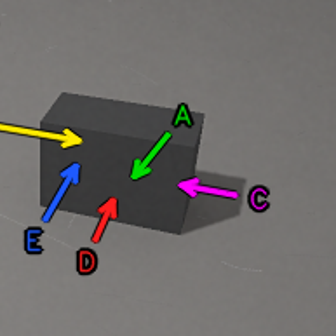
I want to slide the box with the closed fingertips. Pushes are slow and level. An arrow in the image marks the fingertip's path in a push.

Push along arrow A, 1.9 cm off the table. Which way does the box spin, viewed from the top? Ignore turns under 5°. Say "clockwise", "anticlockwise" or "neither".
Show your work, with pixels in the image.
The push goes from [168, 134] to [134, 176].
In the image, it goes mostly down.
The center of mass is at [119, 161]. Projected to the push's height, it's at [118, 171].
The push's line passes right of the center of mass.
Pushing down, right of the center of mass, turns it clockwise.
Answer: clockwise
